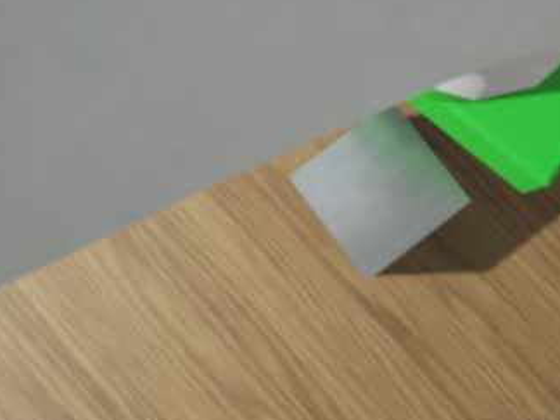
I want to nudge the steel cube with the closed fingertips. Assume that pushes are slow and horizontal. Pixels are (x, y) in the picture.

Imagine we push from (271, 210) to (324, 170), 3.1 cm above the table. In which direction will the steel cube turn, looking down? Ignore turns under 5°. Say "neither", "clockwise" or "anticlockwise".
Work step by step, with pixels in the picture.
In the picture, it goes mostly right.
The center of mass is at (377, 193).
The push's line passes above the center of mass.
Pushing right, above the center of mass, turns it clockwise.
Answer: clockwise
